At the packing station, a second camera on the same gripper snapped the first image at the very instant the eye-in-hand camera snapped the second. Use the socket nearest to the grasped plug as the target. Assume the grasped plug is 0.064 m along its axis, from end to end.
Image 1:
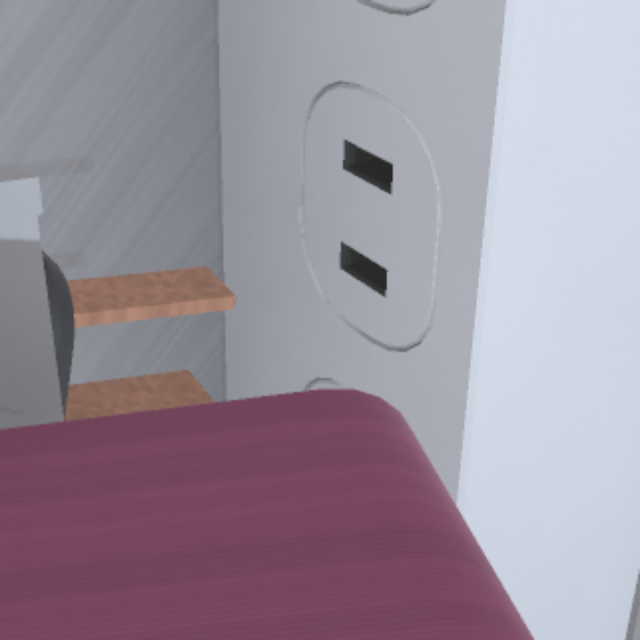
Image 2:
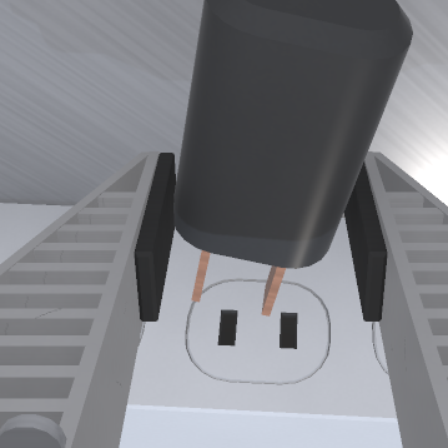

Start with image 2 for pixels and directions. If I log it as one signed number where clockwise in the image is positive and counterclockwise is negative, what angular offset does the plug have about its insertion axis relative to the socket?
4°
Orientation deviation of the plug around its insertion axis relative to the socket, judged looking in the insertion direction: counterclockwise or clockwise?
clockwise
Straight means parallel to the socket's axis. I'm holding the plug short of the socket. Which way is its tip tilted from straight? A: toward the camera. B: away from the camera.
A
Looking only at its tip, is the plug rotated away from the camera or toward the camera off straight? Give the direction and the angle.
Toward the camera, 3°
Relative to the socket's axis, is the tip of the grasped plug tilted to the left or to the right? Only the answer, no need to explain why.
left
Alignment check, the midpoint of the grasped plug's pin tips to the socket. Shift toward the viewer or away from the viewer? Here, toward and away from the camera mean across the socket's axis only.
away
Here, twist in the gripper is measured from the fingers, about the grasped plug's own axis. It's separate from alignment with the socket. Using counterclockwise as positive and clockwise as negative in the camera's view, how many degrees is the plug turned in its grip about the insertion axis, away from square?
-7°
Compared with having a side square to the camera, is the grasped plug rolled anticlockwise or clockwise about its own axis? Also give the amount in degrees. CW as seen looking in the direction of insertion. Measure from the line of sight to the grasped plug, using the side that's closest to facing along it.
5 degrees anticlockwise
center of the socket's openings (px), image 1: (365, 219)
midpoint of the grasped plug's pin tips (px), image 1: (212, 340)
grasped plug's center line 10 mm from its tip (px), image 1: (124, 351)
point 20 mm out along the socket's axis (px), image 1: (208, 268)
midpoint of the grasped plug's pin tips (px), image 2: (232, 295)
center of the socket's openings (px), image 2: (258, 328)
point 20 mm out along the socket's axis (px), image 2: (258, 276)
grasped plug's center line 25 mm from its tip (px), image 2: (257, 204)
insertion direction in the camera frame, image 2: [0.00, 0.65, 0.76]
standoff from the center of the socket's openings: 24 mm
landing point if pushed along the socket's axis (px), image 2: (235, 356)
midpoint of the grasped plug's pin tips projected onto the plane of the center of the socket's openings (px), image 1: (402, 276)
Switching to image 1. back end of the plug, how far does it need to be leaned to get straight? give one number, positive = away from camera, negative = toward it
+3°
